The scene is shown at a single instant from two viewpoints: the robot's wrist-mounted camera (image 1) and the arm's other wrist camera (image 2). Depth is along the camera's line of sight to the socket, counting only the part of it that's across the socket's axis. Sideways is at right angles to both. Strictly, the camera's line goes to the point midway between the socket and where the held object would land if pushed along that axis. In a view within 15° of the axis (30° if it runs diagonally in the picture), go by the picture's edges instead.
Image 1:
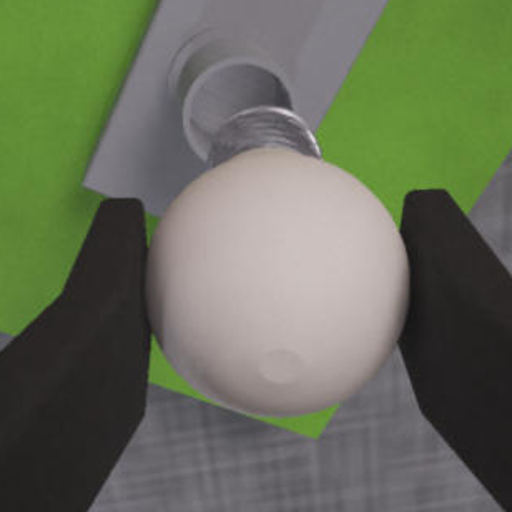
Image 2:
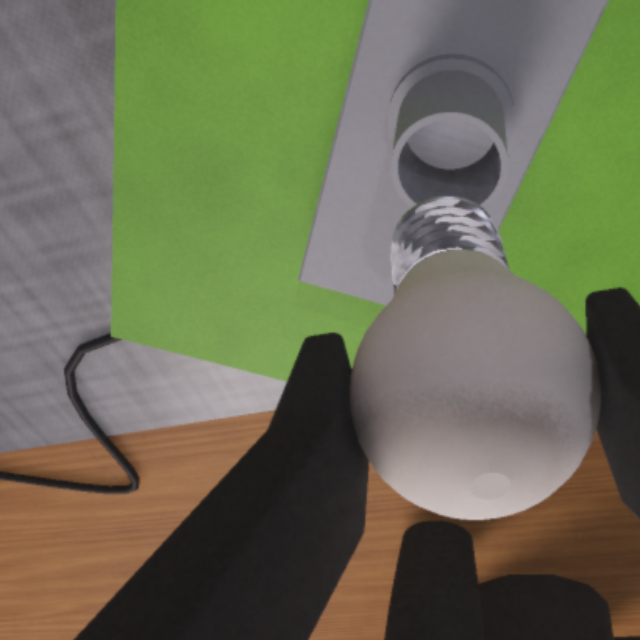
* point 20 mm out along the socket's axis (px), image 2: (446, 232)
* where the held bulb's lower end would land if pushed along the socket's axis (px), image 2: (447, 170)
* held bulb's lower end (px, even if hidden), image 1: (263, 157)
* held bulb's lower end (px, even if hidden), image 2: (444, 243)
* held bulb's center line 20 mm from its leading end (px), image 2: (458, 318)
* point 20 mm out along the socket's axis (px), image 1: (258, 152)
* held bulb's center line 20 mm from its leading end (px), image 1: (269, 219)
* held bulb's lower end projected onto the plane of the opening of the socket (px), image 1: (243, 115)
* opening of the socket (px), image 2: (449, 169)
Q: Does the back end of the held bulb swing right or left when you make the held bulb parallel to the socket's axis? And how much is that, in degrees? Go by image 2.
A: left, 6.4°
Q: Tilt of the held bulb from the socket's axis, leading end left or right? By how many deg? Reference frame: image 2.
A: left, 6.4°
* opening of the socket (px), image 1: (241, 116)
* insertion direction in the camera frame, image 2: [0.07, -0.70, 0.71]
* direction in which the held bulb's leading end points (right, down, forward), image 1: [0.05, -0.51, 0.86]
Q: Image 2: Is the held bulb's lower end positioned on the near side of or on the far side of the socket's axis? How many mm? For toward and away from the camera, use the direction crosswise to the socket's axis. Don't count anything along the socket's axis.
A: 0 mm
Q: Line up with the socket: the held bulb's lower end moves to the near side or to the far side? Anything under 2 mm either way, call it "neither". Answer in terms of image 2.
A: neither
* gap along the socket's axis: 23 mm
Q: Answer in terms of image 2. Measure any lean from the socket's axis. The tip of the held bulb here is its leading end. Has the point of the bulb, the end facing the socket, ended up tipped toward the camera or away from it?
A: Away from it
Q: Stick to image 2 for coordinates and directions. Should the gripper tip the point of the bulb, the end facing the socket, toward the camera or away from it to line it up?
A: Toward the camera
